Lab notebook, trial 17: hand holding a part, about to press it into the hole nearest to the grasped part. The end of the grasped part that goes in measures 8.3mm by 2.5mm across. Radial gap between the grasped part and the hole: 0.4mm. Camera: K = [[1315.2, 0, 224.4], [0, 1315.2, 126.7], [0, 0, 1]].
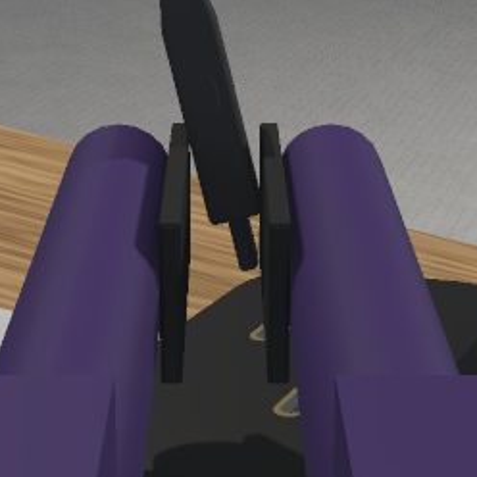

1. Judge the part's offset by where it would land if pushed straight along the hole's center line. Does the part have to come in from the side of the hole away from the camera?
No
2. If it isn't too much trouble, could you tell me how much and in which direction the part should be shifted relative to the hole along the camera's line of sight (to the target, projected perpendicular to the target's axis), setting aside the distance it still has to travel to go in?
1 mm away from the camera
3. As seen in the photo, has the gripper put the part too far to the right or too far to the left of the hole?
It has put it too far to the left.
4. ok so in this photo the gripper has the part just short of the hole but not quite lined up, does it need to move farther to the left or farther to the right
farther to the right
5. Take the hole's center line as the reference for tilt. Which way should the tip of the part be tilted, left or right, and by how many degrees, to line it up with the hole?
Left, 7.7 degrees
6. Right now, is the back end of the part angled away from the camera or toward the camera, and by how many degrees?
Away from the camera, 4.6 degrees
